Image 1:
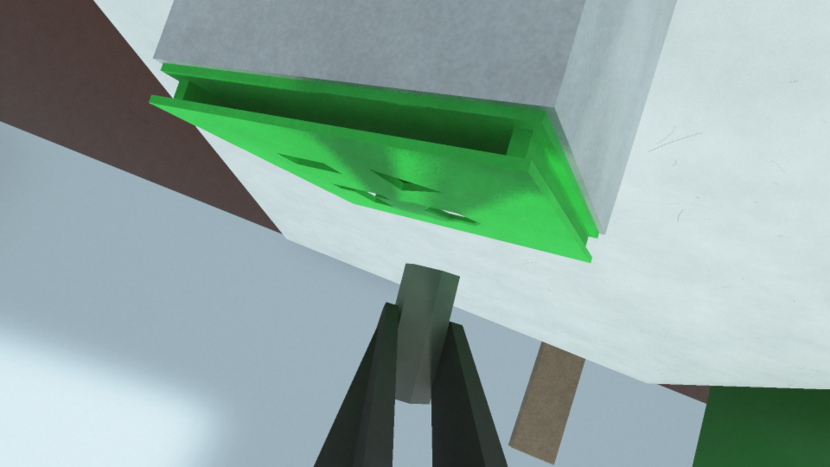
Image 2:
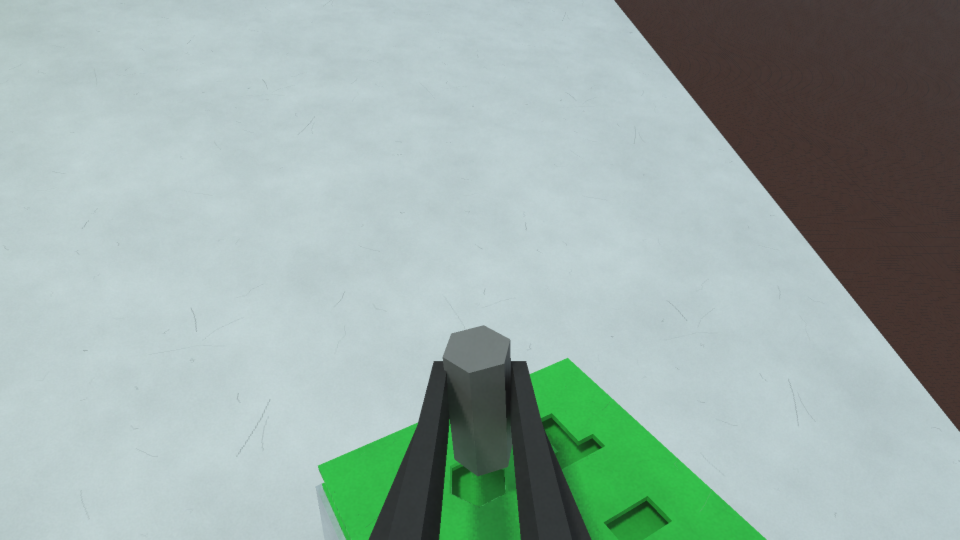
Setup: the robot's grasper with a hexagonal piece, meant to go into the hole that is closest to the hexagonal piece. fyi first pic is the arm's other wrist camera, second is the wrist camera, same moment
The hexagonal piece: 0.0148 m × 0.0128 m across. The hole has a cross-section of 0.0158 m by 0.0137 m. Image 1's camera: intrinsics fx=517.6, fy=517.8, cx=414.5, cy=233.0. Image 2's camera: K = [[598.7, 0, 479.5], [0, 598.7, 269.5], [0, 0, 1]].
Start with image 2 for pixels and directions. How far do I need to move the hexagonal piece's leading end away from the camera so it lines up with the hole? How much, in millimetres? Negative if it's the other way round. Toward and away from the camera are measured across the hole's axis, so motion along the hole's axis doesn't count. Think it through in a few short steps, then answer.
Image 2: tip at (484, 450), hole at (478, 478)
Image 1: tip at (432, 269), hole at (452, 216)
Let g be the gap along the axis, d the offset away from image 2's camera, and s the offset to the right in image 2
s ≈ 1.4 mm
In image 2 it looks 6.4 mm out along the axis: 0.62 g + 0.79 d - 0.01 s = 6.4
In image 1 it looks 14.6 mm out along the axis: 0.99 g + 0.13 d - 0.02 s = 14.6
Solving: g = 15.3 mm, d = -3.9 mm
Final answer: 3.9
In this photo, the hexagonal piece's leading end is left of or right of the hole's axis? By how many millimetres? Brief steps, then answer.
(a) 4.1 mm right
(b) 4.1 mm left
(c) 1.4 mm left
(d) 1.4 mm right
Tip at (484, 450), hole at (478, 478)
Gap along the axis ≈ 15.3 mm
Pushed straight in, it lands at (483, 491)
Its miss has a component of 5.4 px right
Scale that way ≈ 3.93 px/mm
Offset = 5.4 / 3.93 = 1.4 mm
Final answer: d
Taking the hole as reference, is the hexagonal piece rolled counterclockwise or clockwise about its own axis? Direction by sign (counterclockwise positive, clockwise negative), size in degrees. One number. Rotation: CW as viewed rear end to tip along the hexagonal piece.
-13
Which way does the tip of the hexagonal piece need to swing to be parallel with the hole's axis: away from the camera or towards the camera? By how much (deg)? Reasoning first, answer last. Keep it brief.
Tip at (484, 450)
30 mm back along its center line: (477, 357)
If it were straight, that would be at (484, 353)
The difference has a component of 3.4 px towards the camera
At about 3.14 px/mm, that's 3.4 / 3.14 = 1.1 mm
Its rear end leans asin(1.1 / 30) = 2° that way, so its tip points away from the camera
Final answer: 2° towards
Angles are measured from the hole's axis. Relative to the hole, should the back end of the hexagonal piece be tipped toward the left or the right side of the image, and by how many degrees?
Toward the right side, 3 degrees
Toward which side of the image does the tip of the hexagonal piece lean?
Right
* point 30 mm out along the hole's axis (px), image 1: (419, 324)
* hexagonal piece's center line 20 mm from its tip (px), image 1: (413, 346)
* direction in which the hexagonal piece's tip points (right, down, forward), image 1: [0.24, -0.96, 0.11]
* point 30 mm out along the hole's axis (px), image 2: (478, 393)
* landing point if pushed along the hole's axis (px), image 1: (449, 213)
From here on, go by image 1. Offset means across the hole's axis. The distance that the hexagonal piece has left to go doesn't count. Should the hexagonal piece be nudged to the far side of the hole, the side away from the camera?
Yes
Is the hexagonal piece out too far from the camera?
No
